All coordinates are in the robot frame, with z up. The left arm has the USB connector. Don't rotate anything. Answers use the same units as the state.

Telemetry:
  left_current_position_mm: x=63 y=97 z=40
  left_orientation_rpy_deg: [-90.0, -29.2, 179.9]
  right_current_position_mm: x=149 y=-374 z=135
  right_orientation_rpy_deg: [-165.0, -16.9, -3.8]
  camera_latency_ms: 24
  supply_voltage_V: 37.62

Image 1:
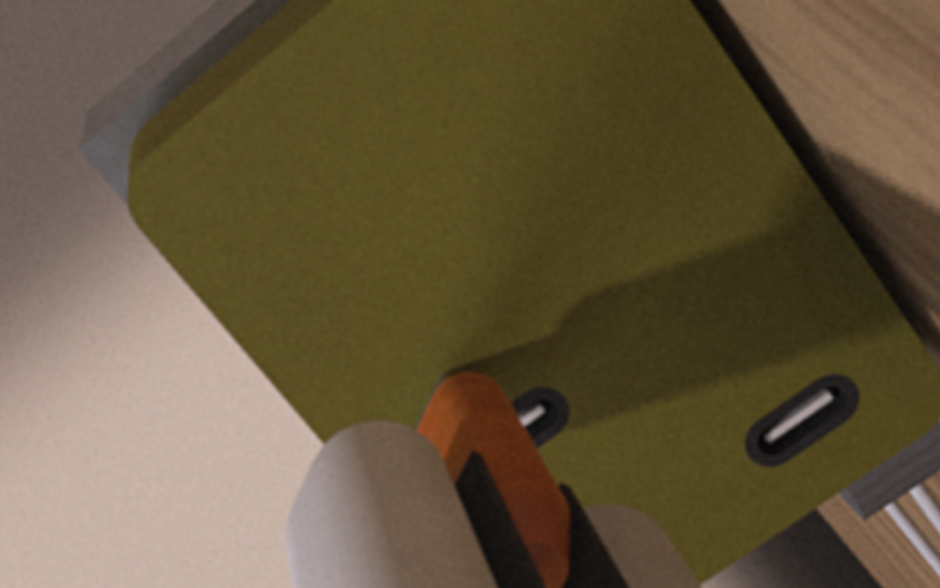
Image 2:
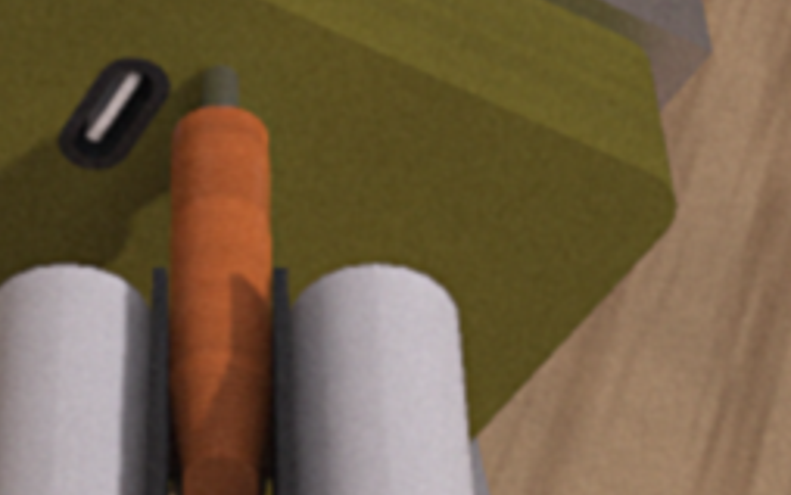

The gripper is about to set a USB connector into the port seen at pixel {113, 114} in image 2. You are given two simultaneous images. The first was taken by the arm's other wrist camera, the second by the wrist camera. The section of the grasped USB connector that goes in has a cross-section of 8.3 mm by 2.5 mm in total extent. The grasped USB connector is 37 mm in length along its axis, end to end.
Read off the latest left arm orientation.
[-90.0, -29.2, 179.9]
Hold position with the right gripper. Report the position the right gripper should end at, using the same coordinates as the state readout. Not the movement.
x=149 y=-374 z=135
